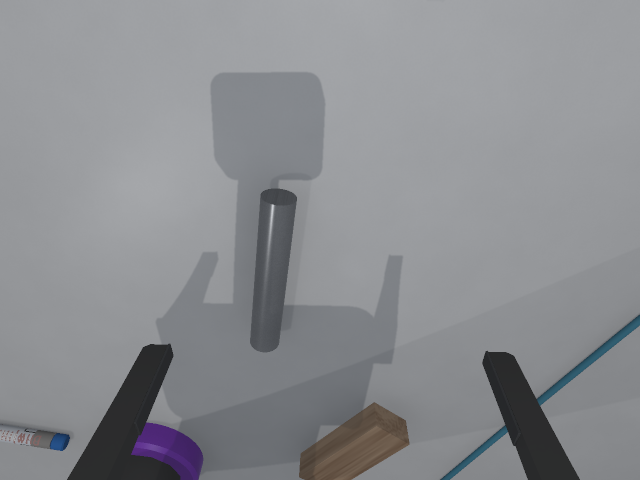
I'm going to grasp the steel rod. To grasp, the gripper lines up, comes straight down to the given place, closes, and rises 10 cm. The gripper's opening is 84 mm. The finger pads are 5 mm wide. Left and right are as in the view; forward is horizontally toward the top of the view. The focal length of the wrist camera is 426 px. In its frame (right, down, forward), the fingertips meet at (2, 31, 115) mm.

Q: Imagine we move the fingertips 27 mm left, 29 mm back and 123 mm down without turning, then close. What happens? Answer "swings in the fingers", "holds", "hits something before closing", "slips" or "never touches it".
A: holds

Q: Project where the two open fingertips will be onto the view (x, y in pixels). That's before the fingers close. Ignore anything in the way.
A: (203, 218) and (355, 221)

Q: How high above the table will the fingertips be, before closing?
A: 5 mm

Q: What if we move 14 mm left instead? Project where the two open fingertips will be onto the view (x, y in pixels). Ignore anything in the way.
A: (121, 348) and (430, 355)

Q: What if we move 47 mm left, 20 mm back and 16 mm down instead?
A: (57, 352) and (310, 358)
